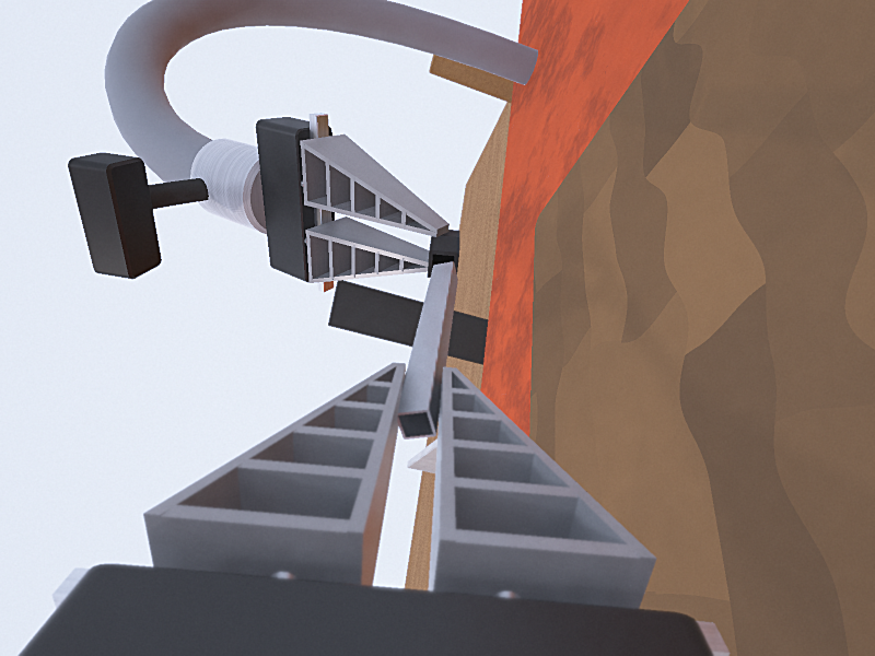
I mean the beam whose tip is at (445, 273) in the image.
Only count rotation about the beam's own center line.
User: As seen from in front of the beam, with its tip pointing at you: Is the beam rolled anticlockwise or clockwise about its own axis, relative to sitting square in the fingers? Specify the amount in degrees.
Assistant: Clockwise, 18°
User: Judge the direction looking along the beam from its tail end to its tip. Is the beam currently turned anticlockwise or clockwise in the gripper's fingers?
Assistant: Anticlockwise
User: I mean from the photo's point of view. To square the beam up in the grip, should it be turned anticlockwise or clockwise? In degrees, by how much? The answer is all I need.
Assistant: Clockwise, 18°
